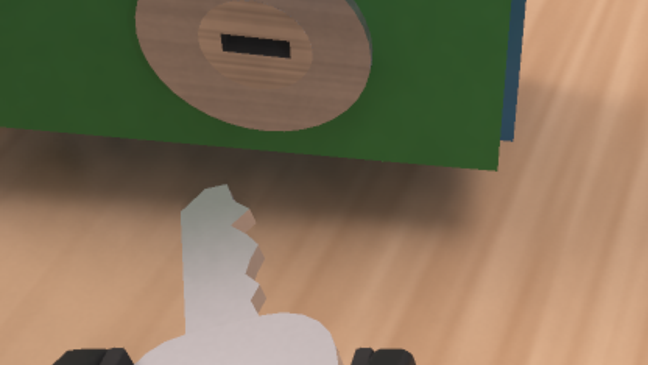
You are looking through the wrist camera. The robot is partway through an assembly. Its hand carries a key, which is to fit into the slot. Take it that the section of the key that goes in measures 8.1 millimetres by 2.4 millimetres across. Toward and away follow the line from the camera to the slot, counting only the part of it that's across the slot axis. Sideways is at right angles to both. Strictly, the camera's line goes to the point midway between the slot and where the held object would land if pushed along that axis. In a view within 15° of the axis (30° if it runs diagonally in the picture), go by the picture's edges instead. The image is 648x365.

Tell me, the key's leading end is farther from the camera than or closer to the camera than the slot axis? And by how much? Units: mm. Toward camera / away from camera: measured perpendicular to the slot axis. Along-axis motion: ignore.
3.2 mm farther
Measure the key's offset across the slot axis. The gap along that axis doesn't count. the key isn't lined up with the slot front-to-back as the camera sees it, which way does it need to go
forward, toward the camera
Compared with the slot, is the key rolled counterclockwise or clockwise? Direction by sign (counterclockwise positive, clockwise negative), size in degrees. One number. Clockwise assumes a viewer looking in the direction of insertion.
12
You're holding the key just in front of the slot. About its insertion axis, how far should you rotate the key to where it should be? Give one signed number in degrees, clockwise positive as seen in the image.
+12°
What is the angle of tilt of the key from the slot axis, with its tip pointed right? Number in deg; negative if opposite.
-13
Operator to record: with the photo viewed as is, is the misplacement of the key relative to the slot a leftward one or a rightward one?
Rightward
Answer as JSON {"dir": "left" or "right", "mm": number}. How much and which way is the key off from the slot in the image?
{"dir": "right", "mm": 1.1}
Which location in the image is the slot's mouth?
(256, 46)
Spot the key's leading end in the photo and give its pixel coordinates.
(219, 193)
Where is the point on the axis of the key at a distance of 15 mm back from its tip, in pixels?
(226, 285)
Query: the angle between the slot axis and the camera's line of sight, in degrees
38
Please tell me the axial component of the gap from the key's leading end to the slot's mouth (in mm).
25.3
